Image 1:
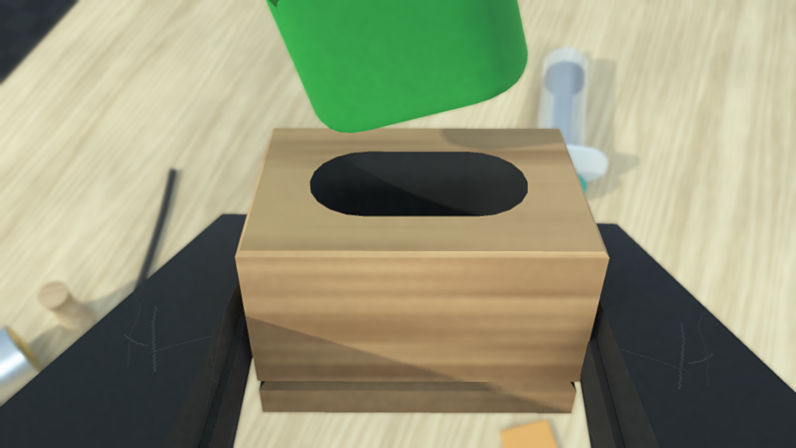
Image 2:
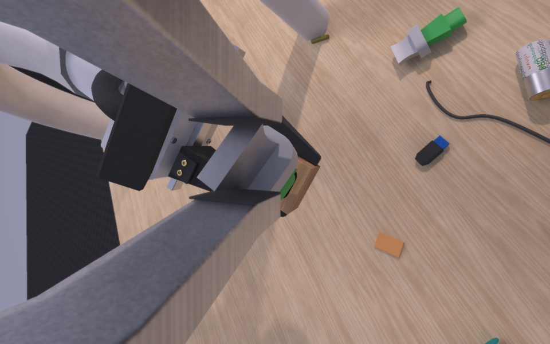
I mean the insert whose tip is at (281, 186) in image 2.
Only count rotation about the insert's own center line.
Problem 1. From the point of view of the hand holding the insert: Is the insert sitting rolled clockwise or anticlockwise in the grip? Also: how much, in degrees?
31° clockwise
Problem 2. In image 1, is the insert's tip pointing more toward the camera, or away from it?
away
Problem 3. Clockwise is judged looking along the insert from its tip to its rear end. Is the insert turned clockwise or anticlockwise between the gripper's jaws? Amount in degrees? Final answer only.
31° anticlockwise
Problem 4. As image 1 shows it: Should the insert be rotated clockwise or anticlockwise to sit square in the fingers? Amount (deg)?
31° anticlockwise
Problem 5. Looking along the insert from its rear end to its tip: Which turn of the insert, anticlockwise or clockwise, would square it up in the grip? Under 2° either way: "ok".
anticlockwise
